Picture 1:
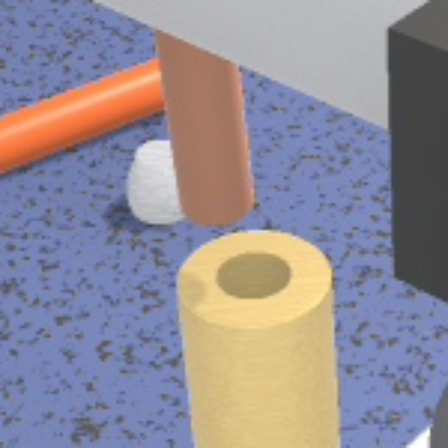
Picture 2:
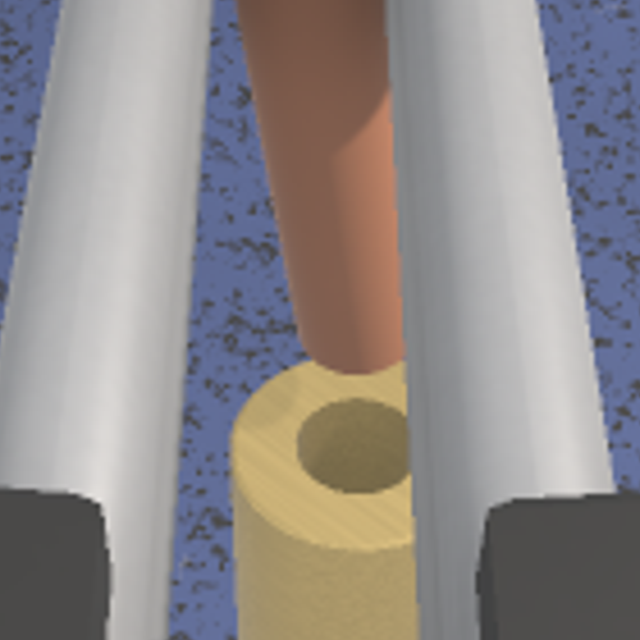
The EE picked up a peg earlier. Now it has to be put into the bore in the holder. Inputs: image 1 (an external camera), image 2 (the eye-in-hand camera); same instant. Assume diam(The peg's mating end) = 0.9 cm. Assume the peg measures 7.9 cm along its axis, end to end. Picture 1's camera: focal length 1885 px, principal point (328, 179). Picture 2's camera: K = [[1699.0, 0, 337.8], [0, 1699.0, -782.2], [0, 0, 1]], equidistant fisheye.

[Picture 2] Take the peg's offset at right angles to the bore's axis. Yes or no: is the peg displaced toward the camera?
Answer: No
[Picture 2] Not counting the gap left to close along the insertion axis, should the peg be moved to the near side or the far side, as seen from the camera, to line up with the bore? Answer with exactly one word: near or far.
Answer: near
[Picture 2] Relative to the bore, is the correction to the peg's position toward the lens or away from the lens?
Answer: Toward the lens
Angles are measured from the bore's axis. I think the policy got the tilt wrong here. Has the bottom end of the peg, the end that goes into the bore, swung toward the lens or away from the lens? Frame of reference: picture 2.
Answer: away
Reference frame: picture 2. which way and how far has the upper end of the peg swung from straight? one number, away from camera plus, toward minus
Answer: -4°
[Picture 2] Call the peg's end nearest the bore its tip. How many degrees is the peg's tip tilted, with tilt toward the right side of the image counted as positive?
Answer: 6°
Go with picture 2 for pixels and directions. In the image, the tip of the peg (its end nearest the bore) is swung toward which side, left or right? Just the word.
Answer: right
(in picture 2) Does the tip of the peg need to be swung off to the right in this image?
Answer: No.
